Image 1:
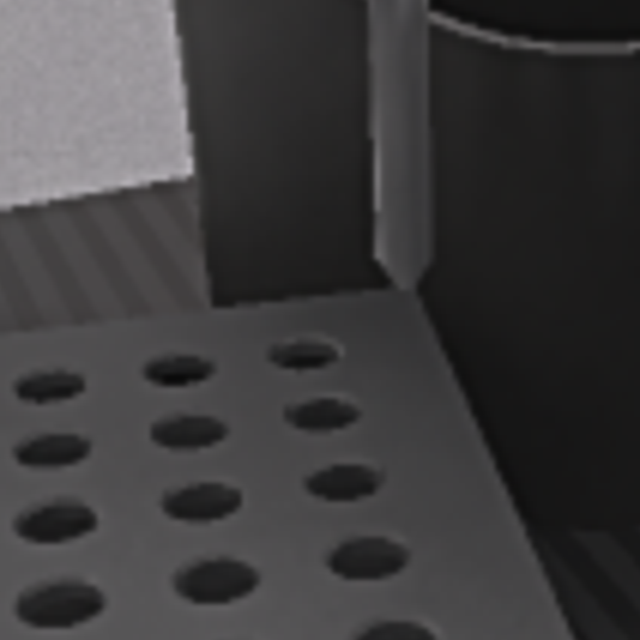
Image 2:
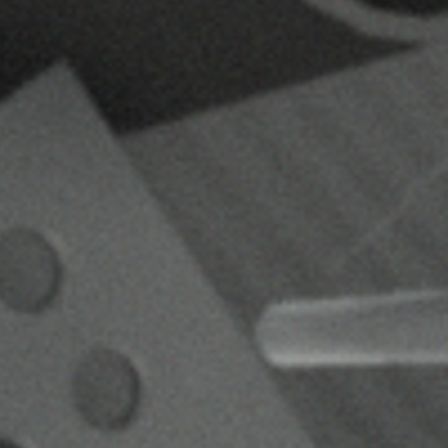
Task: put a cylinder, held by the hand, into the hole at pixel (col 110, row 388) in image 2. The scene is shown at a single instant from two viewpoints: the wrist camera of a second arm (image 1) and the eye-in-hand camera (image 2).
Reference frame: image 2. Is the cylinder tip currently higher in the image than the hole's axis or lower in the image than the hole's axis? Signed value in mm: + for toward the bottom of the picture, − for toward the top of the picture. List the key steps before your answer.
Leading end at [262, 335], hole at [110, 388]
Gap along the axis ≈ 17.0 mm
Pushed straight in, it lands at [186, 342]
Its miss has a component of 39.2 px toward the top of the picture
Scale that way ≈ 8.65 px/mm
Offset = 39.2 / 8.65 = 4.5 mm
So: -4.5

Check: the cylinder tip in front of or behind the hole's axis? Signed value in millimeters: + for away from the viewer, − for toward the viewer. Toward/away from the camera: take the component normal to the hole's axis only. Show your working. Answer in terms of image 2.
Image 2: leading end at [262, 335], hole at [110, 388]
Image 1: leading end at [406, 285], hole at [323, 411]
Let g be the gap along the axis, d the offset away from image 2's camera, and s the offset downward in image 2
s ≈ -4.5 mm
In image 2 it looks 17.0 mm out along the axis: 0.46 g + 0.89 d + 0.02 s = 17.0
In image 1 it looks 14.5 mm out along the axis: 0.87 g - 0.22 d - 0.44 s = 14.5
Solving: g = 17.0 mm, d = 10.4 mm
So: 10.4

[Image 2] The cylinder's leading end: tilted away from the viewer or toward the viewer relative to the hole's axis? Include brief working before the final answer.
Leading end at [262, 335]
30 mm back along its center line: [436, 325]
If it were straight, that would be at [427, 319]
The difference has a component of 8.9 px away from the viewer
At about 8.29 px/mm, that's 8.9 / 8.29 = 1.1 mm
Its tail end leans asin(1.1 / 30) = 2° that way, so its leading end points toward the viewer
So: Toward
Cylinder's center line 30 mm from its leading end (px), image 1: [398, 46]
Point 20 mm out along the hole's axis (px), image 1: [310, 267]
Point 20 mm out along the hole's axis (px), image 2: [198, 382]
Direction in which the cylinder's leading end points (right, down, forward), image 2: [-0.56, 0.00, 0.83]
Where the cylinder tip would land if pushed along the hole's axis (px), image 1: [413, 406]

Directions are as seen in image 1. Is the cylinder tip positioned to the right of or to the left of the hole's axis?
Right

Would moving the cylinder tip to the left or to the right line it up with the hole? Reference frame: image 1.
Left

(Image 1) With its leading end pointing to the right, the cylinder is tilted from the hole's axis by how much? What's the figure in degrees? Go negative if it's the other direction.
-1

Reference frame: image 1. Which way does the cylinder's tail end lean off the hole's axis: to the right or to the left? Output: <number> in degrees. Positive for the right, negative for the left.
1
